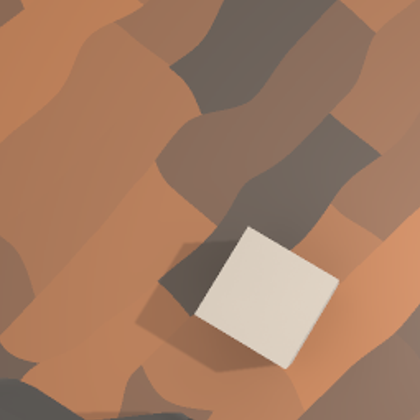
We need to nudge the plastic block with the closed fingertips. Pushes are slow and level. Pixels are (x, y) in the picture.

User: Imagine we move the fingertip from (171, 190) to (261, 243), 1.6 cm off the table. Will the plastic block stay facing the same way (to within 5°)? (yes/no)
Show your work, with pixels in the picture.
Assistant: In the picture, it goes mostly right.
The center of mass is at (271, 299).
The push's line passes above the center of mass.
Pushing right, above the center of mass, turns it clockwise.
Answer: no
